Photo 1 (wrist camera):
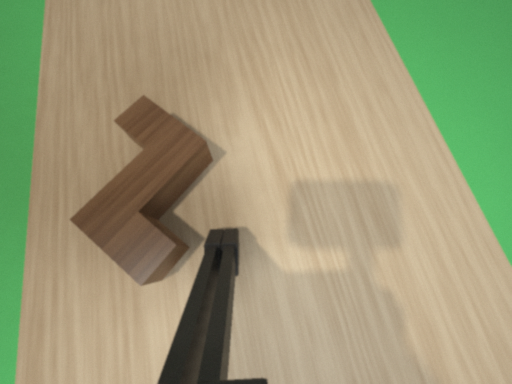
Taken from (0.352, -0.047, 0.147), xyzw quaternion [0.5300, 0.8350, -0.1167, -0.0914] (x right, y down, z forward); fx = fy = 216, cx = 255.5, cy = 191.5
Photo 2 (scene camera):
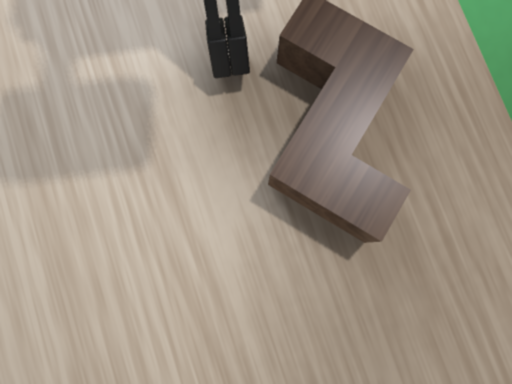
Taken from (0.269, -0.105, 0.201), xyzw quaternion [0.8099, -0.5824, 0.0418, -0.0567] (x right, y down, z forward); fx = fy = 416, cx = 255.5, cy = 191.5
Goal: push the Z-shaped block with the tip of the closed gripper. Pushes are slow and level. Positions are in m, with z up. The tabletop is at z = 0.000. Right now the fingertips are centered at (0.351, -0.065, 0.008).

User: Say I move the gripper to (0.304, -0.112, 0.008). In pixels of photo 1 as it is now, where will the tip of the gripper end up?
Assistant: (195, 151)

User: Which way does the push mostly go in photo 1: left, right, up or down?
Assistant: up

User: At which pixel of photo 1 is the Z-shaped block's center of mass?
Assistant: (152, 185)

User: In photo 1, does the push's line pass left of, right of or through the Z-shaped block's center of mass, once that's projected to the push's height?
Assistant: Right of it

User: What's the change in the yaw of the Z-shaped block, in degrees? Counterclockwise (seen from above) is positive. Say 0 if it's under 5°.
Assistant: 21

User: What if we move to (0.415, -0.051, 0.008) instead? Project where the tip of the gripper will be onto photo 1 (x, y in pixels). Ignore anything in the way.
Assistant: (192, 367)
